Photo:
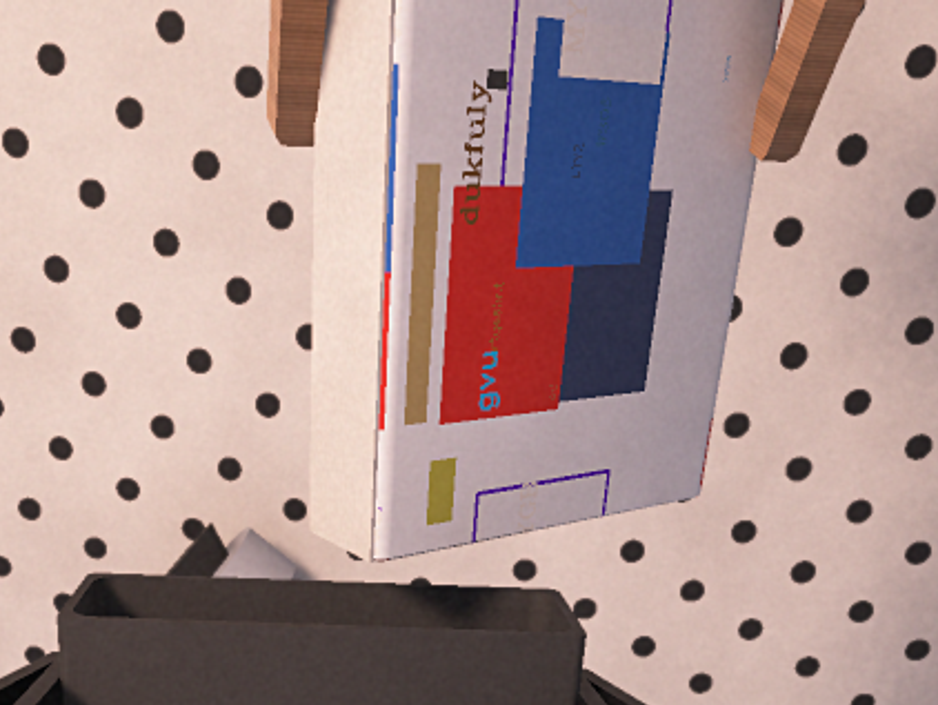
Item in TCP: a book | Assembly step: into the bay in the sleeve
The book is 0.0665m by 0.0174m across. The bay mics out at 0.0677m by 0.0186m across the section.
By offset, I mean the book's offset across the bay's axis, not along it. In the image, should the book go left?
Yes
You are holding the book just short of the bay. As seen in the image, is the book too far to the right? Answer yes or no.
Yes
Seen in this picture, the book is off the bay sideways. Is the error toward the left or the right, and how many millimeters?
Toward the right, 27.7 mm
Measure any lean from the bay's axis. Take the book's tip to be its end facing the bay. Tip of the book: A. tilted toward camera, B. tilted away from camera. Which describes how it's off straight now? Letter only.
B
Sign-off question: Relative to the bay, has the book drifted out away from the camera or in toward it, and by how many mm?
Out away from the camera, 21.1 mm
